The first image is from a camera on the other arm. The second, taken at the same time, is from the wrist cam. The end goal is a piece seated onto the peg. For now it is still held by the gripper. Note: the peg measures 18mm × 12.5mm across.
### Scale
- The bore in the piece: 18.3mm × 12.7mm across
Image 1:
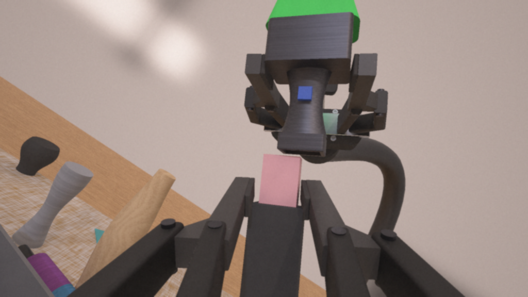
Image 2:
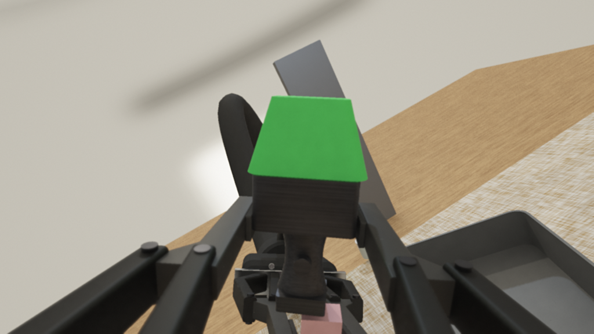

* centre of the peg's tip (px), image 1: (283, 156)
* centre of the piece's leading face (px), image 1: (301, 152)
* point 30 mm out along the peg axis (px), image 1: (288, 99)
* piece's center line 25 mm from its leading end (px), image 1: (306, 104)
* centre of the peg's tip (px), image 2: (321, 311)
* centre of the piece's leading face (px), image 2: (301, 302)
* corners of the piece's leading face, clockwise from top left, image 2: (280, 289), (325, 293), (324, 317), (275, 312)
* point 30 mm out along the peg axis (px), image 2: (325, 251)
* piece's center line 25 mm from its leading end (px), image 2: (303, 254)
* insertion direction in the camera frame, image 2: [-0.04, 0.97, 0.22]
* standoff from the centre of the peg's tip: 2.3 mm
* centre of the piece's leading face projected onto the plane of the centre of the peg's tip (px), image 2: (301, 306)
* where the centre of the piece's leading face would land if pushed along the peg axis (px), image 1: (301, 157)

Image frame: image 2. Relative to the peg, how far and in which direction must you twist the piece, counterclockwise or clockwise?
Twist it 4° counterclockwise.

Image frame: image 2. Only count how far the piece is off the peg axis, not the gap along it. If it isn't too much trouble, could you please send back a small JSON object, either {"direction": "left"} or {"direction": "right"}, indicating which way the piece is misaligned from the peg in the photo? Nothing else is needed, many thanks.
{"direction": "left"}

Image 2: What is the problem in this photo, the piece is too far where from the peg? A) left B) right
A

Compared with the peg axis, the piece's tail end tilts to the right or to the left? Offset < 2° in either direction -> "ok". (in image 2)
ok

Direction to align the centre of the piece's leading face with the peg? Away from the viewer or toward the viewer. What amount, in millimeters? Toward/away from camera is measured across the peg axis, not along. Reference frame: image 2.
2.3 mm toward

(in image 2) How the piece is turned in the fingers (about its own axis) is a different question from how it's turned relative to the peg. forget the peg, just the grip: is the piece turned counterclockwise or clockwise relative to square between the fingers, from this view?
clockwise

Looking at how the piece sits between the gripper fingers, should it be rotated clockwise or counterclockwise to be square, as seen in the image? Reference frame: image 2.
Counterclockwise

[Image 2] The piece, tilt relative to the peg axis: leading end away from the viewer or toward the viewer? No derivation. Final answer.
away

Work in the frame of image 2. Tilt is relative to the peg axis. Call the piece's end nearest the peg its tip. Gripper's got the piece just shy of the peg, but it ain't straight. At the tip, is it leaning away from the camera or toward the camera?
Away
